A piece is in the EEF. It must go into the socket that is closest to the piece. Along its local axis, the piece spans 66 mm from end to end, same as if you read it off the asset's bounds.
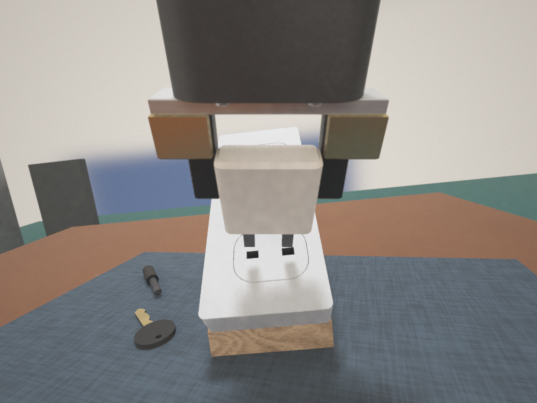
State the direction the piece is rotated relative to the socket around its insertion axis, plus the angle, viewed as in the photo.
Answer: clockwise, 3°
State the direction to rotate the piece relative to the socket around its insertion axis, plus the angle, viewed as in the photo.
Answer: counterclockwise, 3°
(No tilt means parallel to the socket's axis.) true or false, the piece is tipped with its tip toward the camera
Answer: true
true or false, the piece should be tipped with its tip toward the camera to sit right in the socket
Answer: false
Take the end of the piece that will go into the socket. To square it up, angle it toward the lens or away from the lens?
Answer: Away from the lens
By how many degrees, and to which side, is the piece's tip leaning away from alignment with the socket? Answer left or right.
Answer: 6 degrees, left
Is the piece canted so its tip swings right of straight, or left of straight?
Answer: Left
